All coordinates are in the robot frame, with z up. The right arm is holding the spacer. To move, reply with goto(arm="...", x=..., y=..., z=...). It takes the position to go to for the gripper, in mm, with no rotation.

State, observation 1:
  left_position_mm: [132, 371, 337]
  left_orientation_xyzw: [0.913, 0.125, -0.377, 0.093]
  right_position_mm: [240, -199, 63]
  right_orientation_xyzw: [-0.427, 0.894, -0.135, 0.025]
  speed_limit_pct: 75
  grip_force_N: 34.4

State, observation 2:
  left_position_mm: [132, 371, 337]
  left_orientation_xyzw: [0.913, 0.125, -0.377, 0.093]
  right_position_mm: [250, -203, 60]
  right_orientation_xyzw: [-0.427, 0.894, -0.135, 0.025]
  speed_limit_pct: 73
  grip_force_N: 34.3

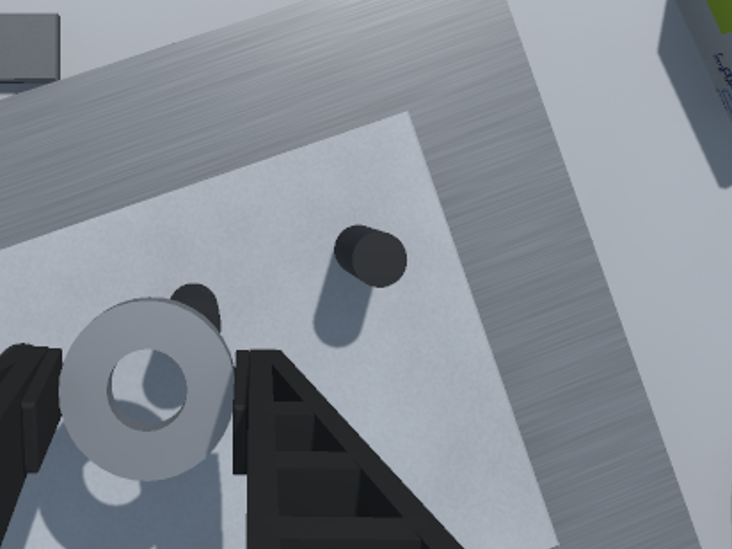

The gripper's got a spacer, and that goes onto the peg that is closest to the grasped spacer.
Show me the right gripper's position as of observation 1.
[240, -199, 63]
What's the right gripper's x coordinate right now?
250
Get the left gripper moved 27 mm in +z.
goto(arm="left", x=132, y=371, z=364)
